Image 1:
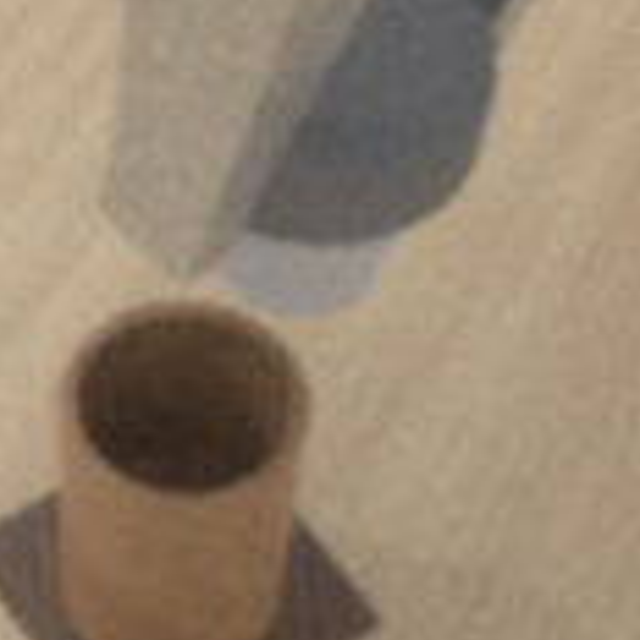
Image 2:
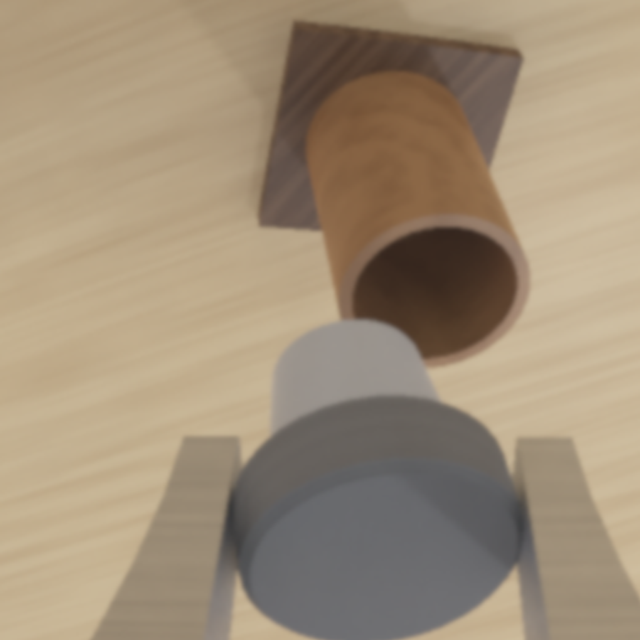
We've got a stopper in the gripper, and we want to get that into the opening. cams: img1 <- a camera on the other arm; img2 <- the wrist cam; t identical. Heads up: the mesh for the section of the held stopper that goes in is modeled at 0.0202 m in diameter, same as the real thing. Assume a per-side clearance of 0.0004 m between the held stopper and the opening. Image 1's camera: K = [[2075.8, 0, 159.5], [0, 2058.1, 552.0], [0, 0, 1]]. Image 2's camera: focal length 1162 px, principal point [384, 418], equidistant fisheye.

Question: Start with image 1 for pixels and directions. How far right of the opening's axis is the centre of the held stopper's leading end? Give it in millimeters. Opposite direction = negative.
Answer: 8.8

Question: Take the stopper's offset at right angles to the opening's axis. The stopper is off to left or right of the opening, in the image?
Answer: Right

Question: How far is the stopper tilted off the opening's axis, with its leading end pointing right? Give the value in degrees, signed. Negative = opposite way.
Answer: 0

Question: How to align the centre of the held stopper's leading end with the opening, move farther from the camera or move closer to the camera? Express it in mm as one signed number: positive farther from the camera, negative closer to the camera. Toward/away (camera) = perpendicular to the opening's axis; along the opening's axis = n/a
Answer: -9.6

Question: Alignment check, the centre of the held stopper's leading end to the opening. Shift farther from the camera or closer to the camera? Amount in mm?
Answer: closer, 9.6 mm
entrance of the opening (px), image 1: [184, 401]
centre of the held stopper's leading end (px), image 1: [297, 241]
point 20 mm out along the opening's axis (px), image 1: [194, 278]
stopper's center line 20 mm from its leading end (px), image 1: [319, 95]
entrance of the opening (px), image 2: [435, 295]
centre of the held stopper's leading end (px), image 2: [347, 378]
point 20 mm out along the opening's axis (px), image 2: [470, 407]
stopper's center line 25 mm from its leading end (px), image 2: [382, 551]
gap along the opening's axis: 14.3 mm
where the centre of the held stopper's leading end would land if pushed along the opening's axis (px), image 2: [330, 298]
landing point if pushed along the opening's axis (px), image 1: [284, 330]
